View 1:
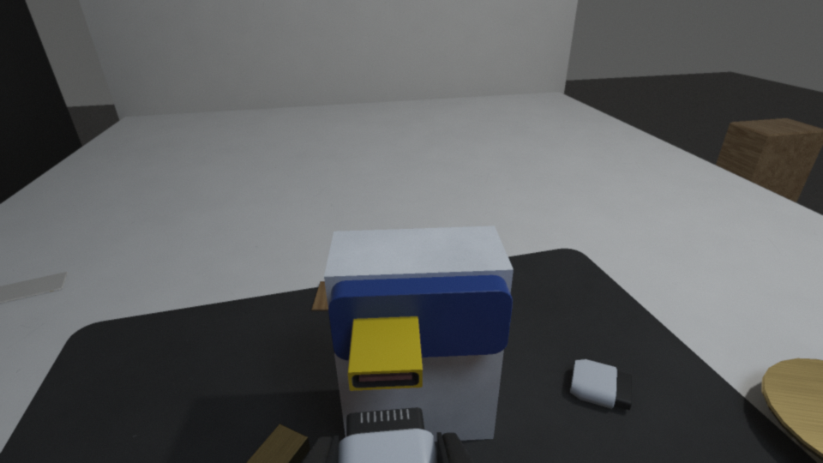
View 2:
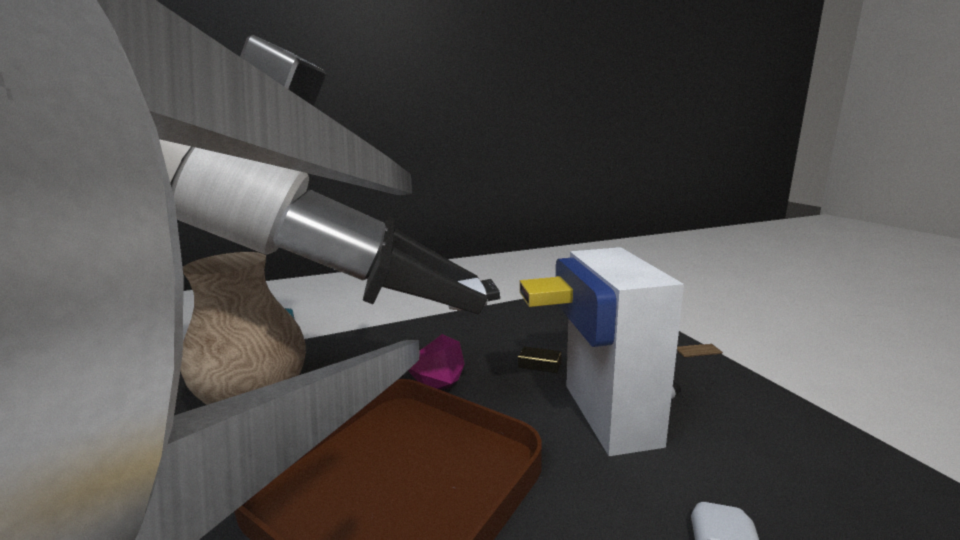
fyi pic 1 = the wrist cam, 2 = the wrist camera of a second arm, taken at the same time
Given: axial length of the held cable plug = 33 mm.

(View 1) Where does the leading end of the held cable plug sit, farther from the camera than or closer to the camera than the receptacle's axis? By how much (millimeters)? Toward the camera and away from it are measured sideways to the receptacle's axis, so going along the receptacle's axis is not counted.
5 mm closer

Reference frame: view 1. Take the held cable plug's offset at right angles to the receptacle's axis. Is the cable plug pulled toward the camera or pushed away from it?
pulled

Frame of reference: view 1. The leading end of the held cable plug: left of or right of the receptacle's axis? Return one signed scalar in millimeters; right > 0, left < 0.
0

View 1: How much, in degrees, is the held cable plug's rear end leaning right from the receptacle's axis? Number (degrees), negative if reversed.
+4

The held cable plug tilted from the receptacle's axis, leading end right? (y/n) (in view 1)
no

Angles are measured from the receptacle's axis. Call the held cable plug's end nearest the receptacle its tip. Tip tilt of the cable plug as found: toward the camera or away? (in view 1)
As found, the tip is tilted 4° toward the camera.

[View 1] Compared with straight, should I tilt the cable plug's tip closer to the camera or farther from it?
Farther from the camera.
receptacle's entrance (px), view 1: [385, 380]
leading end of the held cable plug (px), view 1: [384, 415]
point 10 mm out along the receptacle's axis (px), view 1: [385, 402]
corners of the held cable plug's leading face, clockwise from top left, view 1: [346, 412], [422, 406], [421, 418], [347, 425]
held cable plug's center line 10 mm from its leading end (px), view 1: [386, 445]
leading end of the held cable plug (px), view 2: [495, 288]
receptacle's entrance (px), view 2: [524, 293]
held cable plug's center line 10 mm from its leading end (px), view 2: [481, 291]
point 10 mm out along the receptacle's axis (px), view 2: [509, 294]
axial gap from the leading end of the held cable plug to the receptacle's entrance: 19 mm
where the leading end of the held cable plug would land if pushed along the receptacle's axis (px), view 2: [524, 286]
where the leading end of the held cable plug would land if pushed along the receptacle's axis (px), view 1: [385, 370]

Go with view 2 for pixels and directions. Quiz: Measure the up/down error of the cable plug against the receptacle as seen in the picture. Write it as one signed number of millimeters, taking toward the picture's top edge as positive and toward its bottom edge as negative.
+5 mm

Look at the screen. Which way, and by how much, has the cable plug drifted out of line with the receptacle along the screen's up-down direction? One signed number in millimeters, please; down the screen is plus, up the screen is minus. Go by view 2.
-5 mm
